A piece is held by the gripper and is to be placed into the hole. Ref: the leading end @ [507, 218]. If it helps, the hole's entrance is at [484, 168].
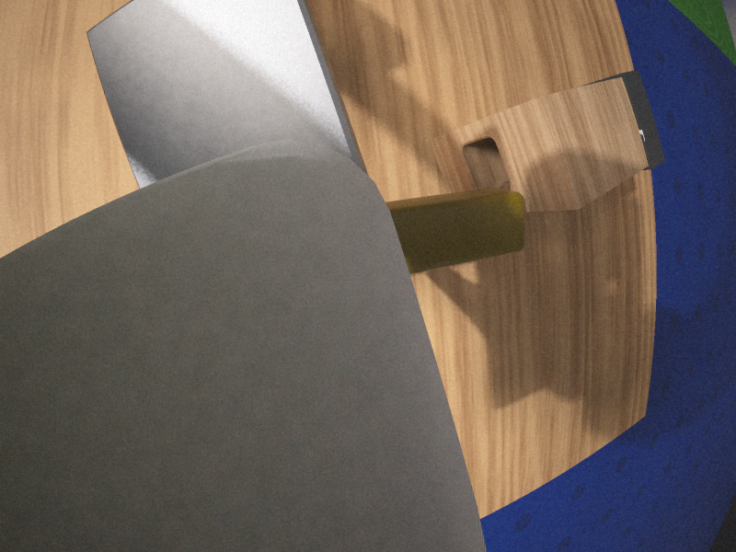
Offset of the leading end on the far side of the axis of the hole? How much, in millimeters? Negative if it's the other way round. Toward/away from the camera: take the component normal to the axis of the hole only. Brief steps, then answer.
Leading end at [507, 218], hole at [484, 168]
Gap along the axis ≈ 4.0 mm
Pushed straight in, it lands at [515, 213]
Its miss has a component of 9.0 px nearer to the camera
Scale that way ≈ 1.94 px/mm
Offset = 9.0 / 1.94 = 4.6 mm
=> -4.6
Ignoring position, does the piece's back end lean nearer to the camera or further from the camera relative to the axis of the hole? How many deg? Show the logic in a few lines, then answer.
If it were straight, the piece would be seen about 52° from end-on
It's seen about 53° from end-on
Its back end leans 53 - 52 = 1° further from the camera, so its leading end points nearer to the camera
=> further, 1°
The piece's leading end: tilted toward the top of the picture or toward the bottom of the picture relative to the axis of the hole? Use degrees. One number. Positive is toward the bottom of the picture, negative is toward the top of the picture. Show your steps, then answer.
Leading end at [507, 218]
30 mm back along its center line: [420, 232]
If it were straight, that would be at [430, 258]
The difference has a component of 27.1 px toward the top of the picture
At about 3.65 px/mm, that's 27.1 / 3.65 = 7.4 mm
Its back end leans asin(7.4 / 30) = 14° that way, so its leading end points toward the bottom of the picture
=> +14
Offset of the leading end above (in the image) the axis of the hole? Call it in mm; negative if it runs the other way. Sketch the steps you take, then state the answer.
Leading end at [507, 218], hole at [484, 168]
Gap along the axis ≈ 4.0 mm
Pushed straight in, it lands at [515, 213]
Its miss has a component of 54.7 px toward the bottom of the picture
Scale that way ≈ 3.16 px/mm
Offset = 54.7 / 3.16 = 17.3 mm
=> -17.3
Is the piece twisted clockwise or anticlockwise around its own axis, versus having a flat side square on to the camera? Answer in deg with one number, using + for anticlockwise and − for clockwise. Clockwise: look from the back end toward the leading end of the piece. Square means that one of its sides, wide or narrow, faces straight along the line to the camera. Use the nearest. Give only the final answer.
-14
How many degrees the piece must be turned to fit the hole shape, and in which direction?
9° counterclockwise
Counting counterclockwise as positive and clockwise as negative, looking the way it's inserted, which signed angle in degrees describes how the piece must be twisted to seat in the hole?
9°
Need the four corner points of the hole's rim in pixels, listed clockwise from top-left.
[459, 146], [492, 136], [511, 192], [477, 196]
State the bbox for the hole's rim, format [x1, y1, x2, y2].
[459, 136, 511, 196]
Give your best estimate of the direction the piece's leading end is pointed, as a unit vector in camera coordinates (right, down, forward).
[0.94, -0.20, 0.28]
